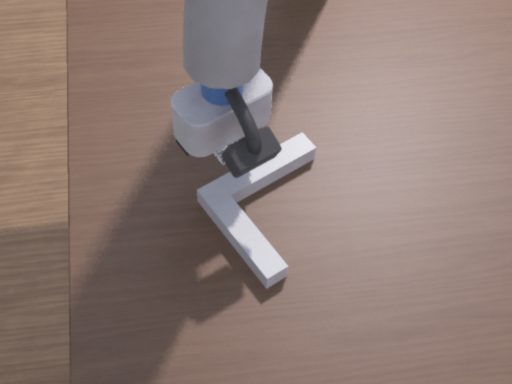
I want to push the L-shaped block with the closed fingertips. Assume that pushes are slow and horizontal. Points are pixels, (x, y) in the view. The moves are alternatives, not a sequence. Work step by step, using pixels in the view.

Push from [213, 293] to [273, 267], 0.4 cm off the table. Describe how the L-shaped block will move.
Center of mass: [253, 201]
Looking along the push, its line passes 7.6 cm right of the center of mass.
Pushing on the right turns it counterclockwise.
Answer: It slides, and turns counterclockwise by about 15° (seen from above).

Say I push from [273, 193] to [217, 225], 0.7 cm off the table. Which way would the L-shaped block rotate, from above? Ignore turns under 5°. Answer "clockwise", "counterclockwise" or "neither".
Center of mass: [253, 201]
Looking along the push, its line passes 0.1 cm left of the center of mass.
That leaves almost no lever to turn it.
Answer: neither

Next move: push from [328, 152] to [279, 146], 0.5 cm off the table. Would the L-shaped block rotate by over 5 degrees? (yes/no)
Center of mass: [253, 201]
Looking along the push, its line passes 8.1 cm right of the center of mass.
Pushing on the right turns it counterclockwise.
Answer: yes

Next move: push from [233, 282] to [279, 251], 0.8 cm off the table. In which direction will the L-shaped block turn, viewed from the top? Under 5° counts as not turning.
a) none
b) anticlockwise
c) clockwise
Center of mass: [253, 201]
Looking along the push, its line passes 6.3 cm right of the center of mass.
Pushing on the right turns it counterclockwise.
Answer: b

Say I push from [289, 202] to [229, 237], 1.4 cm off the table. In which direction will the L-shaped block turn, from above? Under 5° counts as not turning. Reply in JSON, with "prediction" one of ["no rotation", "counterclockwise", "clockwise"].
Center of mass: [253, 201]
Looking along the push, its line passes 2.4 cm left of the center of mass.
Pushing on the left turns it clockwise.
Answer: {"prediction": "clockwise"}
